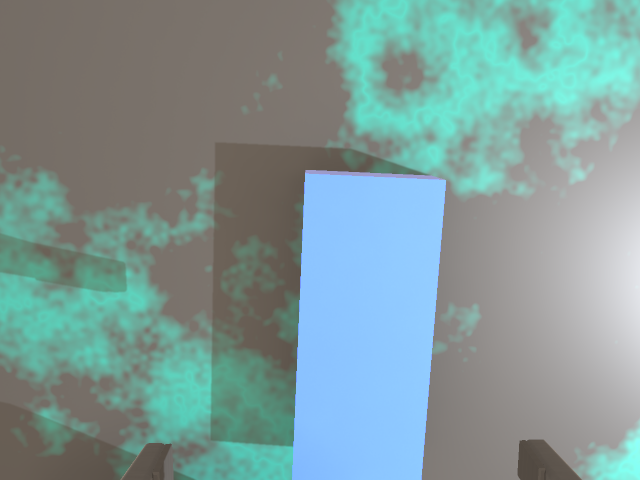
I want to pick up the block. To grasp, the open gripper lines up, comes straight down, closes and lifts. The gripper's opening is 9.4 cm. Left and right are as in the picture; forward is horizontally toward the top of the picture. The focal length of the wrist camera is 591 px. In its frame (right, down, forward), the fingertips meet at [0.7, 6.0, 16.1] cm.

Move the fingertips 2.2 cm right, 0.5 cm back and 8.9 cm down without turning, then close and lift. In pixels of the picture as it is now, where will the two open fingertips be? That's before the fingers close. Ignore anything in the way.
[273, 357] and [495, 355]

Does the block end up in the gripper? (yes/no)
yes
